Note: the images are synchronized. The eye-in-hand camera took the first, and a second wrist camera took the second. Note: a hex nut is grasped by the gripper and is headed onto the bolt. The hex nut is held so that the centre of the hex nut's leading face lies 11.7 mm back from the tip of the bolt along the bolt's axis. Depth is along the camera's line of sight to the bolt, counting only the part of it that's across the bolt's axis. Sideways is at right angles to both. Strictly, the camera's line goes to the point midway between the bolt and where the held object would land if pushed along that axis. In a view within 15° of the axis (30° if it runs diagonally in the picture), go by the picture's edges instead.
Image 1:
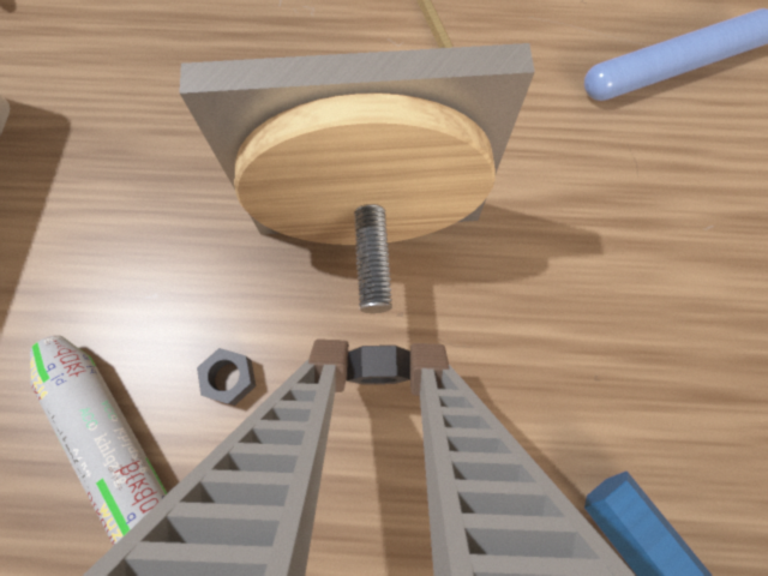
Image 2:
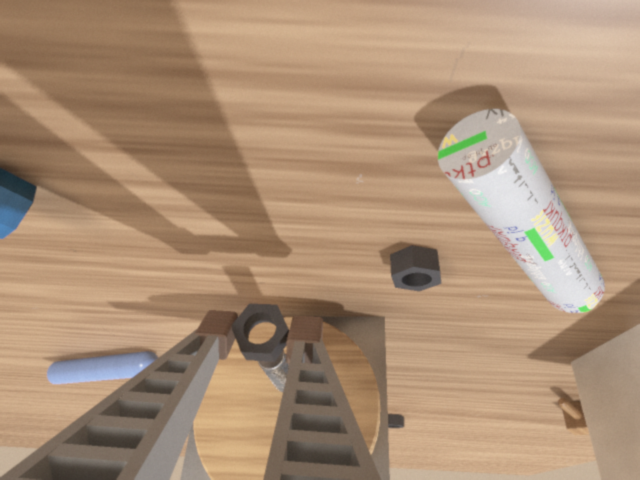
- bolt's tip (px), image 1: [376, 309]
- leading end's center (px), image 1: [378, 350]
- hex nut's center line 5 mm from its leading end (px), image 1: [378, 368]
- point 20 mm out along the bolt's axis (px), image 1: [380, 378]
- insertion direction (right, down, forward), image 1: [-0.07, -0.95, 0.31]
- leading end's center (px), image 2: [264, 337]
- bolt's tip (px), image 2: [270, 355]
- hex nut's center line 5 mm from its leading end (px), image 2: [261, 331]
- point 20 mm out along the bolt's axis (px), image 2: [257, 334]
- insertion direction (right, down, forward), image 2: [0.10, 0.55, 0.83]
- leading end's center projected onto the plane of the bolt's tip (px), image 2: [271, 349]
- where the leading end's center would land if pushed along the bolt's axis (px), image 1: [376, 311]

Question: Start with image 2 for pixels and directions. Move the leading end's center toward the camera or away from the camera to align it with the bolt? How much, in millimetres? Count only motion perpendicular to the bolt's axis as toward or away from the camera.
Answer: 2 mm toward

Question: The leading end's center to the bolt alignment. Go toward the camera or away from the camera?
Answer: toward

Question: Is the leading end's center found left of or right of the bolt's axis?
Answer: right

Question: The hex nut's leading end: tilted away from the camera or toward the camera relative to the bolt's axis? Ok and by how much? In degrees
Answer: 1.9 degrees away

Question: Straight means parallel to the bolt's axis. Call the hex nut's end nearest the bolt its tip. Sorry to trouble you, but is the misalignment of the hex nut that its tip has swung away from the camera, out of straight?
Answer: Yes
